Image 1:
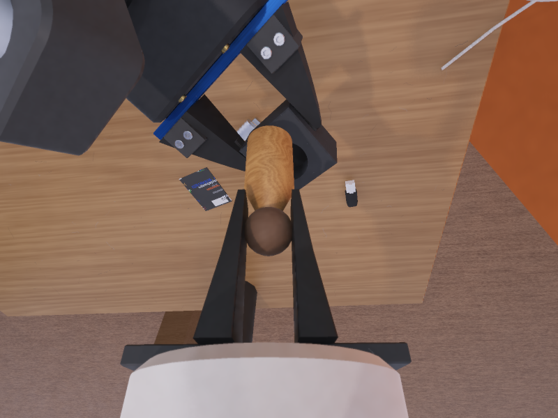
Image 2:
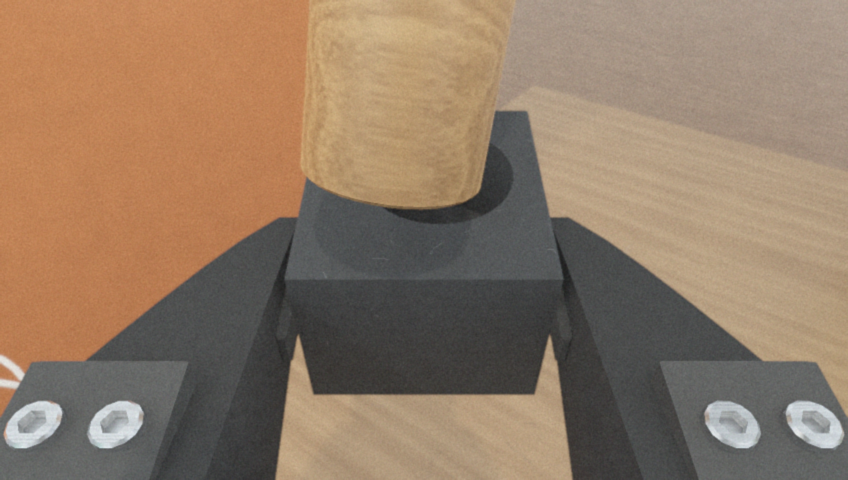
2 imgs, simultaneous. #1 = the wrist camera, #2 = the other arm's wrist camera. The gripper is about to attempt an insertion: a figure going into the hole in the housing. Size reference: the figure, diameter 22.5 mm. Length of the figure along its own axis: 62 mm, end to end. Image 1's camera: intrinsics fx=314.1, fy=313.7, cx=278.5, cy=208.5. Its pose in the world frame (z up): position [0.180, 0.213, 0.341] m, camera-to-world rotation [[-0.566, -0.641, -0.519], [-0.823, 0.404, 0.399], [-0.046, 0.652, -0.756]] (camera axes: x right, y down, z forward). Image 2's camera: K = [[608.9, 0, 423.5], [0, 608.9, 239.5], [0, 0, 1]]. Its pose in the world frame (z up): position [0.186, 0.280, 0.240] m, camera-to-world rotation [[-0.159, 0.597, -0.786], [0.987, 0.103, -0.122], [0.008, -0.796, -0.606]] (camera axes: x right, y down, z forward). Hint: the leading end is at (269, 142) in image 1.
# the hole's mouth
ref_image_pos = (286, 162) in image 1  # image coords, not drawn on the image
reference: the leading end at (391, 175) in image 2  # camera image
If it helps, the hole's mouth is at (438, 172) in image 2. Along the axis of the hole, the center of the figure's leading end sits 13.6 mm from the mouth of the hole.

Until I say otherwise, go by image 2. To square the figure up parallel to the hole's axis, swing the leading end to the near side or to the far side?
Far side
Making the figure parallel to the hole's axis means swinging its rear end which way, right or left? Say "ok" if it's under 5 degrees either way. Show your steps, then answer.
Leading end at (391, 175)
10 mm back along its center line: (401, 95)
If it were straight, that would be at (388, 106)
The difference has a component of 12.2 px right
At about 8.61 px/mm, that's 12.2 / 8.61 = 1.4 mm
Its rear end leans asin(1.4 / 10) = 8° that way, so its leading end points left
Answer: Left
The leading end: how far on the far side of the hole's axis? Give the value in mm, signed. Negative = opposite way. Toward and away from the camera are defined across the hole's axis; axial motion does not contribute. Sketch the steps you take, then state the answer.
Image 2: leading end at (391, 175), hole at (438, 172)
Image 1: leading end at (269, 142), hole at (286, 162)
Let g be the gap along the axis, d the offset away from image 2's camera, and s the offset to the right in image 2
s ≈ -6.7 mm
In image 2 it looks -0.5 mm out along the axis: 0.78 g + 0.63 d + 0.03 s = -0.5
In image 1 it looks -10.7 mm across the axis (right is positive): 0.83 d - 0.55 s = -10.7
Solving: g = 13.6 mm, d = -17.3 mm
Answer: -17.3
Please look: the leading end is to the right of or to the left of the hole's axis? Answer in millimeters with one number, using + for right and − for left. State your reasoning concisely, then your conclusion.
Leading end at (391, 175), hole at (438, 172)
Gap along the axis ≈ 13.6 mm
Pushed straight in, it lands at (395, 250)
Its miss has a component of 44.0 px left
Scale that way ≈ 6.61 px/mm
Offset = 44.0 / 6.61 = 6.7 mm
Answer: -6.7
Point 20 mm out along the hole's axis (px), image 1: (282, 179)
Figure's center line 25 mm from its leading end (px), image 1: (269, 180)
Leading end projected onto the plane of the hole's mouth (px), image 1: (273, 132)
